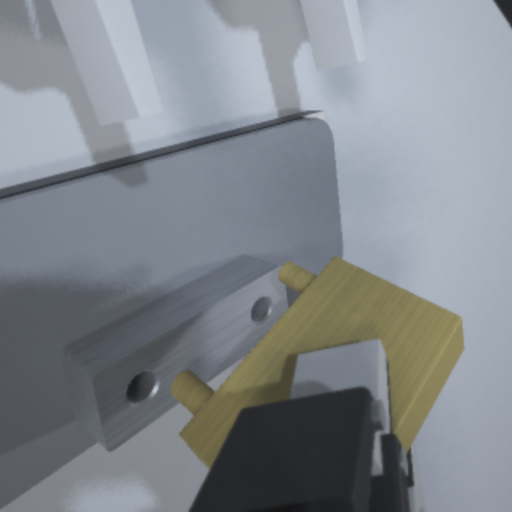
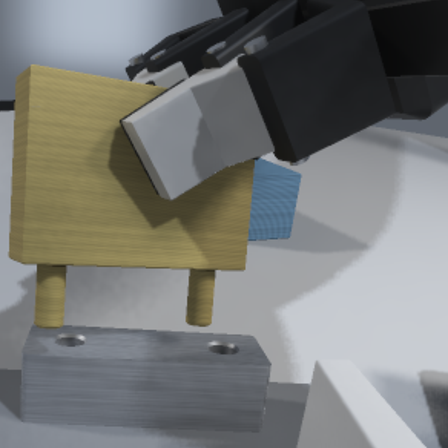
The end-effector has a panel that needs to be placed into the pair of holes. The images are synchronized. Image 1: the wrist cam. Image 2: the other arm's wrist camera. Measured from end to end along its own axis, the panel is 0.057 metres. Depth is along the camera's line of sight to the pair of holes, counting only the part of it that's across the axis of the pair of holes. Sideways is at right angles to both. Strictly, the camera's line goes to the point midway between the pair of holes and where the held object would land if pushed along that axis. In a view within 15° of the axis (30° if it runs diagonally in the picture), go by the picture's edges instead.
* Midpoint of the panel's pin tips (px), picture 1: (237, 321)
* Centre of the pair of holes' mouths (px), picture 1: (209, 344)
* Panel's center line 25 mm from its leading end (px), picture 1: (299, 364)
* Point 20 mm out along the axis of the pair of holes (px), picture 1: (254, 369)
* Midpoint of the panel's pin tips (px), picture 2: (127, 325)
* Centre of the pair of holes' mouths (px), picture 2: (146, 343)
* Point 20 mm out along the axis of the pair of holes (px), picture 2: (152, 271)
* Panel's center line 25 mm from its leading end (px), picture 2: (134, 225)
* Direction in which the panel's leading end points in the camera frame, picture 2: [-0.07, 0.99, 0.12]
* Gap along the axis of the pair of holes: 7.3 mm
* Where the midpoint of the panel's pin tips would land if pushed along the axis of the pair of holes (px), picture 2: (125, 352)
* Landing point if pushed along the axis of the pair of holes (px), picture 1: (221, 314)

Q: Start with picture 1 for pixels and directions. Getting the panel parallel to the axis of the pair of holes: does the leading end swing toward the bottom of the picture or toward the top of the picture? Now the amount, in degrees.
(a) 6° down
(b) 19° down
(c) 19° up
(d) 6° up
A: a

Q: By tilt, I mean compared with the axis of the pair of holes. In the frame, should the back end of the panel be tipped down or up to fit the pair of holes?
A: up

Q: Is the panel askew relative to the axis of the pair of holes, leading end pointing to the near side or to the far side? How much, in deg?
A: 7° to the near side

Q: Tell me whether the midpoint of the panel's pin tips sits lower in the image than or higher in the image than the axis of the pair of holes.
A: Higher

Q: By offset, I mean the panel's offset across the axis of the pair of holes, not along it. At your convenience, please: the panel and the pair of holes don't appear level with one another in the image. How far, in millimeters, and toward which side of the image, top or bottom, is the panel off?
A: Toward the top, 8.8 mm

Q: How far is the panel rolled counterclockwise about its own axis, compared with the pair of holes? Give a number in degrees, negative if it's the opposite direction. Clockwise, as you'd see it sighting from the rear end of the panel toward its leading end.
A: 21

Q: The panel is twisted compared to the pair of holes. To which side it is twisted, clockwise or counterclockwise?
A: Counterclockwise

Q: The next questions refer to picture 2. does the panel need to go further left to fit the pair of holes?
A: no

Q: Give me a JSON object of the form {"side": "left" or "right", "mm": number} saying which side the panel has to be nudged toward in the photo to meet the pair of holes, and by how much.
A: {"side": "right", "mm": 5.2}
